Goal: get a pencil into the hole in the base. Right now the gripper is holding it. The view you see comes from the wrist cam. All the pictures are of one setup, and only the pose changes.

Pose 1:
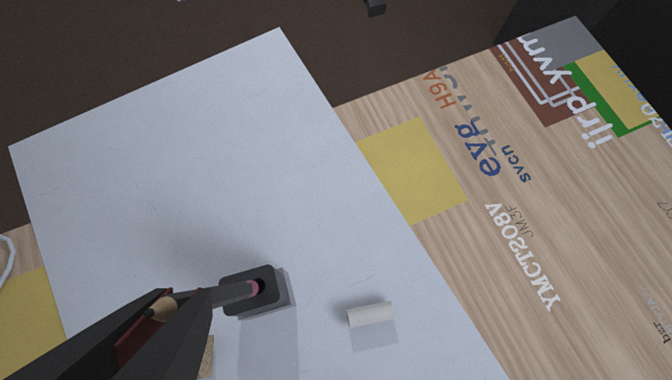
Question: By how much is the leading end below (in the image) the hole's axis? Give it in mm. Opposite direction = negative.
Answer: +2.5
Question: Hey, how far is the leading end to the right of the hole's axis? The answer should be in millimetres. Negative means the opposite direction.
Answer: +0.3
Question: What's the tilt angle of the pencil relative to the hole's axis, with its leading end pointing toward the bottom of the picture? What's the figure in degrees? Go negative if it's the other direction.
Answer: -8
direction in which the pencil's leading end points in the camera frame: [0.08, 0.19, 0.98]

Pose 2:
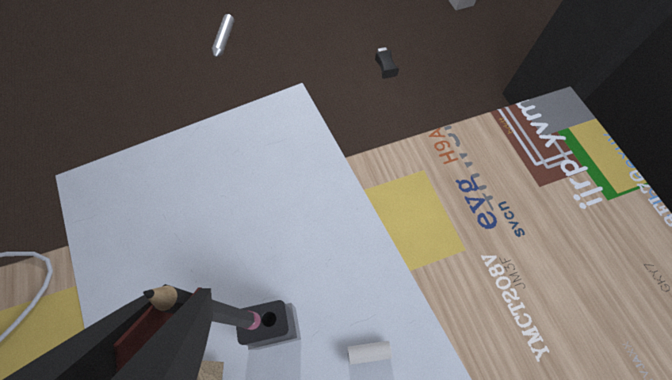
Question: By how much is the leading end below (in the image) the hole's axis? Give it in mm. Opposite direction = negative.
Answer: +5.3
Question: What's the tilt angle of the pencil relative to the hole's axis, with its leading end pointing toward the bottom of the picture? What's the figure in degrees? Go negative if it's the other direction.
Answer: 0
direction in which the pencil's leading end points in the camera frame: [0.11, 0.41, 0.91]

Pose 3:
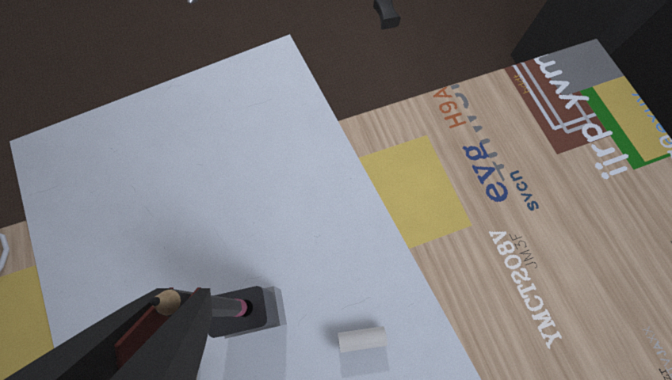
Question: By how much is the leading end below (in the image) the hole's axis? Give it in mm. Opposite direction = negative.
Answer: 0.0
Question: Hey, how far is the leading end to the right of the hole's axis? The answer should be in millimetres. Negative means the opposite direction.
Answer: 0.0
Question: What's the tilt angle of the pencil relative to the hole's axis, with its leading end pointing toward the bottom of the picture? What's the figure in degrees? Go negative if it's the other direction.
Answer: 0
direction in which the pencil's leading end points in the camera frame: [0.00, 0.32, 0.95]

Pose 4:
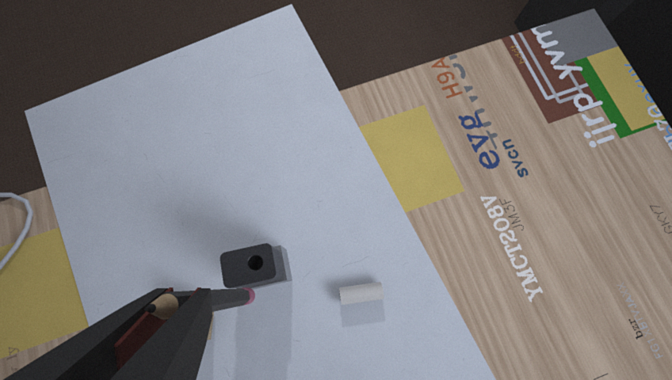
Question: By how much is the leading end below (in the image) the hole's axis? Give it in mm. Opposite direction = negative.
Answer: +21.4
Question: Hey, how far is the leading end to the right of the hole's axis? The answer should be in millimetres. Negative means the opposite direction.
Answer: +3.3
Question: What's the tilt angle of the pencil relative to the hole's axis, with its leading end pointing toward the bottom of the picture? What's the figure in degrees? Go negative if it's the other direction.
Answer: 0
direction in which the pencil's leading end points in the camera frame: [0.05, 0.24, 0.97]

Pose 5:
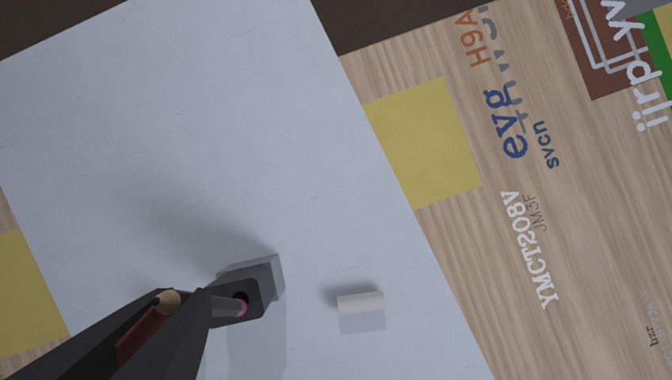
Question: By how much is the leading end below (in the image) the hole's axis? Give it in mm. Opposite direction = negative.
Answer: +3.1
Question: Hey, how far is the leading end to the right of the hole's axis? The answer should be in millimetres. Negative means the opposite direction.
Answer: +0.8
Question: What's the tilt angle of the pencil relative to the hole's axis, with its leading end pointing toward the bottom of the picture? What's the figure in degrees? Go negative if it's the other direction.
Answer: +18
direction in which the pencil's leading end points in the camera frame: [0.00, 0.32, 0.95]

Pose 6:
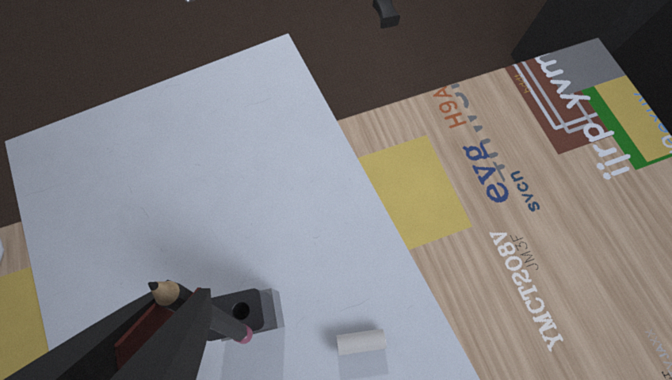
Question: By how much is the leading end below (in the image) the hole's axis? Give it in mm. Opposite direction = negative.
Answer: +13.4
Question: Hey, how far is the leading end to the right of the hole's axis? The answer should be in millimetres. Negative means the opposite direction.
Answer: +6.3
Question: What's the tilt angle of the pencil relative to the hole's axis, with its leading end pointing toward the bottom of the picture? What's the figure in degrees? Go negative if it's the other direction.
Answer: +11
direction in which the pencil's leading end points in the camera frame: [0.06, 0.49, 0.87]

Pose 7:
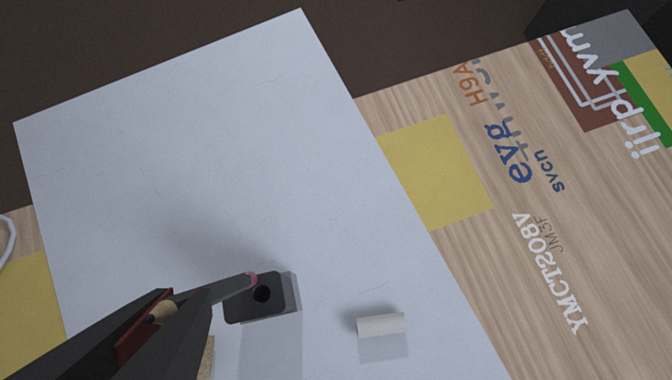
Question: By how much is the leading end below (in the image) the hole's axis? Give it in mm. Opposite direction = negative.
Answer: -8.6
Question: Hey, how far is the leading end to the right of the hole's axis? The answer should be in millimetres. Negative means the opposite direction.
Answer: -7.2
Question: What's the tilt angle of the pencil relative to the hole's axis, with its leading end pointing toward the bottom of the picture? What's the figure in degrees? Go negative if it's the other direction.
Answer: -9
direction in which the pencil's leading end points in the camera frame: [0.06, 0.12, 0.99]
